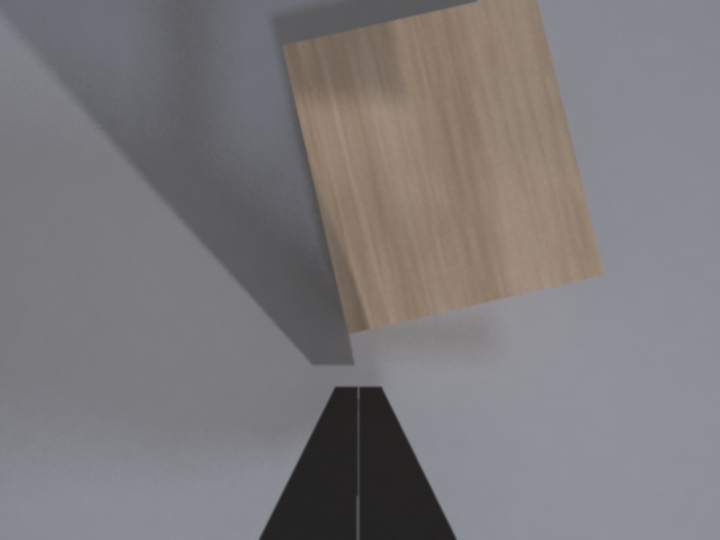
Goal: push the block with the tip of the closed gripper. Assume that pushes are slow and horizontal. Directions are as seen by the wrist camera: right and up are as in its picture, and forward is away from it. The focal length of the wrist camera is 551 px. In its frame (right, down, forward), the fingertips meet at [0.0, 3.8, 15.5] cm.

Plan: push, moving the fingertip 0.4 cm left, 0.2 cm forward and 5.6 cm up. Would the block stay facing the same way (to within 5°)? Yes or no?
No

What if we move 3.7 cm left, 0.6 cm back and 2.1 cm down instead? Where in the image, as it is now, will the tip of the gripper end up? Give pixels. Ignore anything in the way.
[221, 489]

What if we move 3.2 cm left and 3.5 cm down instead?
[244, 529]
